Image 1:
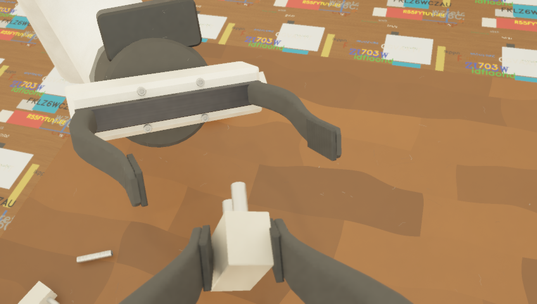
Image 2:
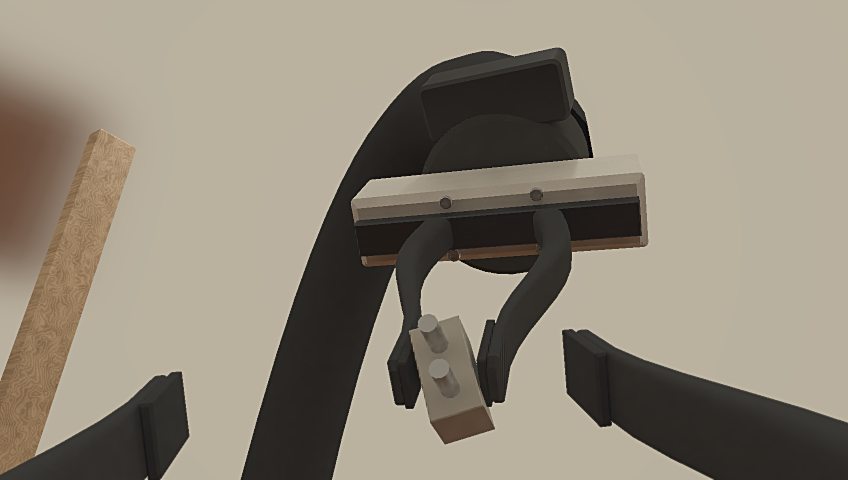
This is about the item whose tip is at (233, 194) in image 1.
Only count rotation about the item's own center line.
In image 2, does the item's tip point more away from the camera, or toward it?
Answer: toward

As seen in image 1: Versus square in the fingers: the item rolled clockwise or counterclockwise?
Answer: clockwise
